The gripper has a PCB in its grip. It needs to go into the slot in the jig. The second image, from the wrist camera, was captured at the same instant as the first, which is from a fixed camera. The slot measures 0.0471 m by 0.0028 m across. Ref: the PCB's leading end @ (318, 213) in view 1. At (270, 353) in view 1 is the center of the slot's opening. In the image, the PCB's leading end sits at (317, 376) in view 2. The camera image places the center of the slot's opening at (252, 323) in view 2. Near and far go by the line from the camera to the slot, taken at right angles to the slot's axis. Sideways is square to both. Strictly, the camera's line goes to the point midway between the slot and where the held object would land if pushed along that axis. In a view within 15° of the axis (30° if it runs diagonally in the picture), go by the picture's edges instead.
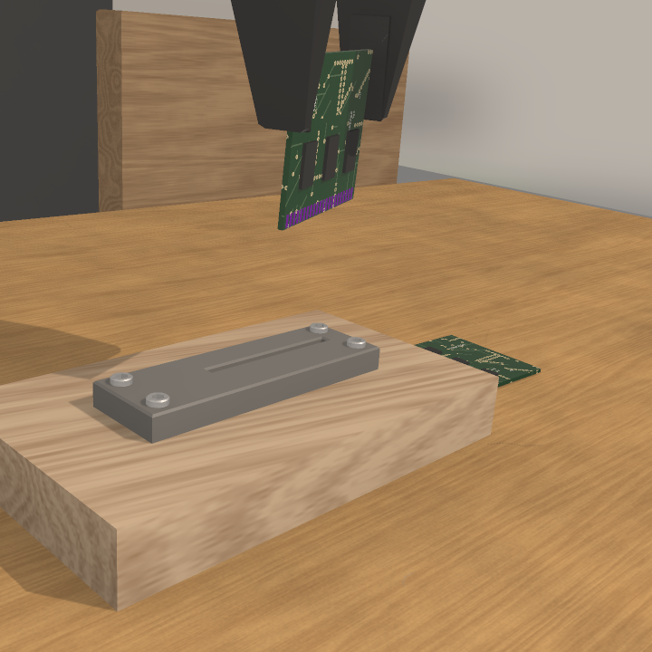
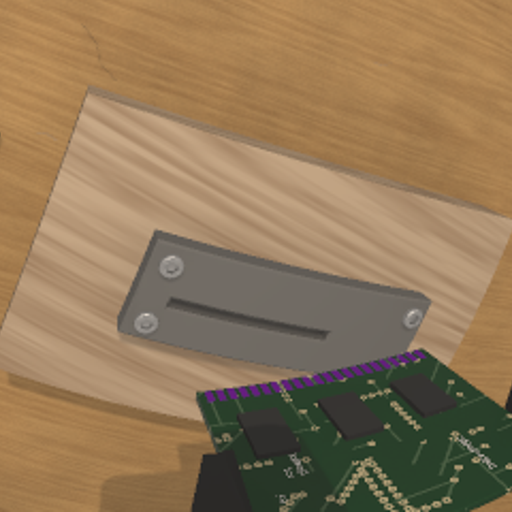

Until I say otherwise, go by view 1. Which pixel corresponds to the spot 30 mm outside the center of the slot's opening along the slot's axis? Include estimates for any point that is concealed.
(275, 257)
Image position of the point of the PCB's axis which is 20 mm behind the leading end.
(326, 142)
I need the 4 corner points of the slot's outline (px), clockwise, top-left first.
(206, 368), (322, 337), (328, 339), (212, 371)
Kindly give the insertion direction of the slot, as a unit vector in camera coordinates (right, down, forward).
[-0.07, 0.94, 0.32]
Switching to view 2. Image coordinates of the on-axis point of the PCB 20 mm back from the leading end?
(364, 432)
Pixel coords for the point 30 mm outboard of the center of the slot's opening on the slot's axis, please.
(286, 386)
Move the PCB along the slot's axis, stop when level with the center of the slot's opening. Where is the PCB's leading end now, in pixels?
(256, 280)
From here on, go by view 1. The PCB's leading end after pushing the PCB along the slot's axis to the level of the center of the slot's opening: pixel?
(308, 362)
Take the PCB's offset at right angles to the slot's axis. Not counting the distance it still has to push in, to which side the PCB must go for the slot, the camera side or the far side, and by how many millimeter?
To the far side, 5.6 mm.
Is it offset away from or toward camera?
Toward
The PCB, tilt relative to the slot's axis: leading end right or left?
Left
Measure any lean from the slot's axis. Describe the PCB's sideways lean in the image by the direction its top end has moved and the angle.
Right, 3°
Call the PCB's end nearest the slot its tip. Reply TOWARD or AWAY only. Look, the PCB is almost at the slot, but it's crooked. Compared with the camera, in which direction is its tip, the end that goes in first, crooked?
AWAY
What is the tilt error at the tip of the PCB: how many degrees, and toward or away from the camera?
4° away from the camera
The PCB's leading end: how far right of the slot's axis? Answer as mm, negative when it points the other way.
11.5
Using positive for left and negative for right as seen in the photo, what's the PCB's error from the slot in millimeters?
-11.5 mm
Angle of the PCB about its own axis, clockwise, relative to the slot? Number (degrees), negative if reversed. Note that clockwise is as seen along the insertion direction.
-20
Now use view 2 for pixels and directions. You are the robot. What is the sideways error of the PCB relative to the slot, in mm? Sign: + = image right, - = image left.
+6.3 mm
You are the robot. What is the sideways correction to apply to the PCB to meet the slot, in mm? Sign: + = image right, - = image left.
-6.3 mm
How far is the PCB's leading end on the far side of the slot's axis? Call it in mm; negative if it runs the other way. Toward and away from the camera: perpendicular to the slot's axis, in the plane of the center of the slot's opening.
-11.1
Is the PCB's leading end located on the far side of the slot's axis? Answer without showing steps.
No
